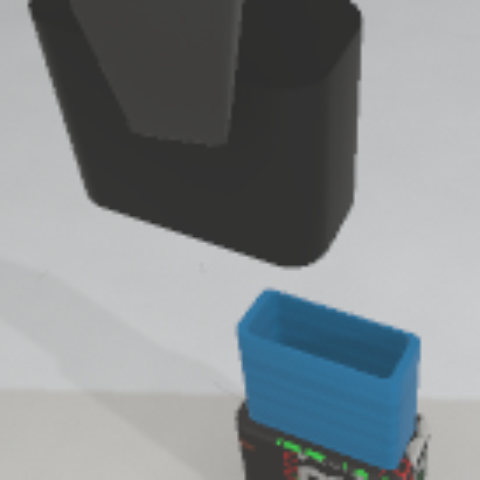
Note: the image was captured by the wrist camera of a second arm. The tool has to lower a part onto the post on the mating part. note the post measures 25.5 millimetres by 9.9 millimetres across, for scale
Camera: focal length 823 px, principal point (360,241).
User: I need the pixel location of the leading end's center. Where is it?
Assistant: (220,191)
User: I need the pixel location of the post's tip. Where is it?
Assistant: (327,334)
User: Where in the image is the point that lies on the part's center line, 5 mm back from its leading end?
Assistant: (216,161)
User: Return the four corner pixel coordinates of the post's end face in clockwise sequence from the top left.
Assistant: (265,286), (424,336), (398,387), (232,331)
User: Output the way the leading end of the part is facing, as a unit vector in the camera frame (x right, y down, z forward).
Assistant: [-0.04, 0.65, 0.76]
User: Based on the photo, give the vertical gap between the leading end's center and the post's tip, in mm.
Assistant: 25.2 mm
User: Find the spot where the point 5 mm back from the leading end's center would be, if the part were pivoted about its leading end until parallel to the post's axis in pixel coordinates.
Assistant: (215,158)
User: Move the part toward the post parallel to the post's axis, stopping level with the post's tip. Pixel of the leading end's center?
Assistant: (240,331)
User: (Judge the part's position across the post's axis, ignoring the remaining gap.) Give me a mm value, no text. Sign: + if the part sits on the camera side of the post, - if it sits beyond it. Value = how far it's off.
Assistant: -2.3
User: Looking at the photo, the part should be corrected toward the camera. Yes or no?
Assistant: Yes
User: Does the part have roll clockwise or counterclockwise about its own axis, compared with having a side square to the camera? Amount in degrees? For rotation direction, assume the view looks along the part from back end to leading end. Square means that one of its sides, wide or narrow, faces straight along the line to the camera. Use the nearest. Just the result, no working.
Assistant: clockwise, 33°
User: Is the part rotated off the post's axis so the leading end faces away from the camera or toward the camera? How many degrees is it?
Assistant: away, 8°
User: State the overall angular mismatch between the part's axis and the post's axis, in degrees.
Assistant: 9°
